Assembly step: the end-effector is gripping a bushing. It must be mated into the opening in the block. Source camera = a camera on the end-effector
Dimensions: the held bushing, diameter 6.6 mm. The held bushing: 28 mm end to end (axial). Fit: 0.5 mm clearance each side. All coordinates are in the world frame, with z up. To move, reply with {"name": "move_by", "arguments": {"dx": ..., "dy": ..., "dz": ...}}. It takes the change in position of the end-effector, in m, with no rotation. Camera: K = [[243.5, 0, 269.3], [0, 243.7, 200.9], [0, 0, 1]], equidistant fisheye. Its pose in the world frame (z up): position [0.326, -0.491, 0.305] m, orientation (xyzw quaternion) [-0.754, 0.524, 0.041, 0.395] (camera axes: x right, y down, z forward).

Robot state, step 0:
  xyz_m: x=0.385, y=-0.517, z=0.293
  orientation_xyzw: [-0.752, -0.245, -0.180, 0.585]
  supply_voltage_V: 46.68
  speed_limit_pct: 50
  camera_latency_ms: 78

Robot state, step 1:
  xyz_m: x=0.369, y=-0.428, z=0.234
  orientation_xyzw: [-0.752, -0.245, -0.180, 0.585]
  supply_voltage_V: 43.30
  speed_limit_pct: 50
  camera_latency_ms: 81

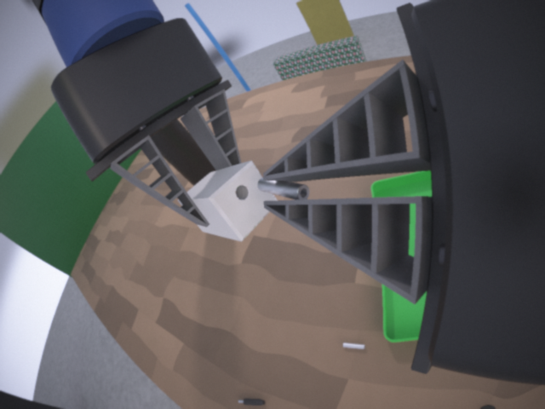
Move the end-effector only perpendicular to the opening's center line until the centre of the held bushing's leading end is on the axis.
{"name": "move_by", "arguments": {"dx": -0.004, "dy": 0.000, "dz": 0.000}}
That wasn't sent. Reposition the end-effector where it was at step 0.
{"name": "move_by", "arguments": {"dx": 0.016, "dy": -0.089, "dz": 0.059}}
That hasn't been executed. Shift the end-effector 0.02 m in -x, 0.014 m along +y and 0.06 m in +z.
{"name": "move_by", "arguments": {"dx": -0.020, "dy": 0.014, "dz": 0.060}}
